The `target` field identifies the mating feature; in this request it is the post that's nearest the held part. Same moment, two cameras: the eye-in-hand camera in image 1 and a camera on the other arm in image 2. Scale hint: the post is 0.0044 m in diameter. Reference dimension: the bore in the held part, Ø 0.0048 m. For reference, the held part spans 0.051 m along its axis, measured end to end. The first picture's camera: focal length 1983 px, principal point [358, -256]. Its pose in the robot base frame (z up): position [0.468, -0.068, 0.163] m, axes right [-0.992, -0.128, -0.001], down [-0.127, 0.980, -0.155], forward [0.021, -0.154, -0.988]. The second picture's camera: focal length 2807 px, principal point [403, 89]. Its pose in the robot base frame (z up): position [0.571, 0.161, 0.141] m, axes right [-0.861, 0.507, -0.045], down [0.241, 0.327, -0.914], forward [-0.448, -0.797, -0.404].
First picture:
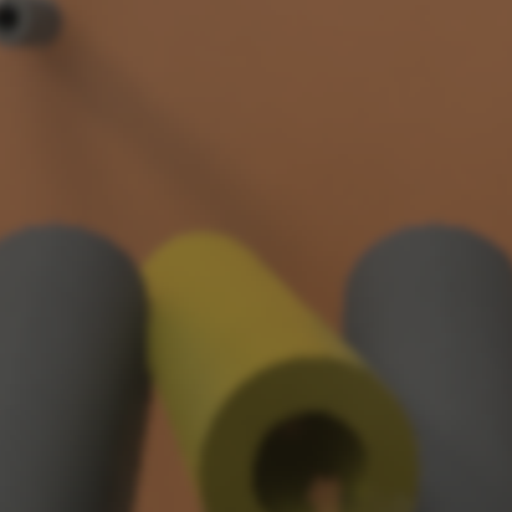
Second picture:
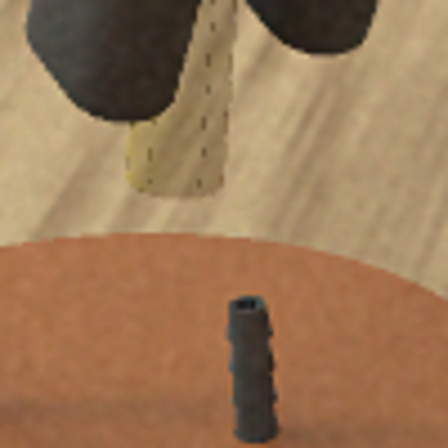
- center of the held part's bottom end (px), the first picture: [201, 302]
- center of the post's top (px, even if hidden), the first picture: [268, 351]
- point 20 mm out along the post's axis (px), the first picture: [252, 400]
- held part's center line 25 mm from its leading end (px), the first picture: [241, 365]
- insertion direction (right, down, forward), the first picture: [0.00, 0.16, 0.99]
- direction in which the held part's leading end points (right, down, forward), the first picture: [-0.16, 0.14, 0.98]
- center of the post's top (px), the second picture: [247, 304]
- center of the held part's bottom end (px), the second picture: [174, 183]
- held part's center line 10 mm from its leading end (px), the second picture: [181, 79]
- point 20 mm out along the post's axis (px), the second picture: [232, 107]
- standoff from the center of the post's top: 1.2 cm
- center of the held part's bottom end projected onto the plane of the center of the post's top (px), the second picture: [184, 299]
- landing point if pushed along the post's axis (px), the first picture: [214, 281]

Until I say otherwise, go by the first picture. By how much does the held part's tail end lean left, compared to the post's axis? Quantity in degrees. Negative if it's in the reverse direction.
-9

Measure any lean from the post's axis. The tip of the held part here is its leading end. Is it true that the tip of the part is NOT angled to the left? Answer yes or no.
no

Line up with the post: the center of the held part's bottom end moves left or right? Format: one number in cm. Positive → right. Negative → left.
0.4

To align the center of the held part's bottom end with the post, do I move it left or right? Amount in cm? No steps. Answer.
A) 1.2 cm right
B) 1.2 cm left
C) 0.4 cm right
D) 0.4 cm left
C

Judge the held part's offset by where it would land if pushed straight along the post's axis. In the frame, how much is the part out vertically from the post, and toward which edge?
5 mm, toward the top edge
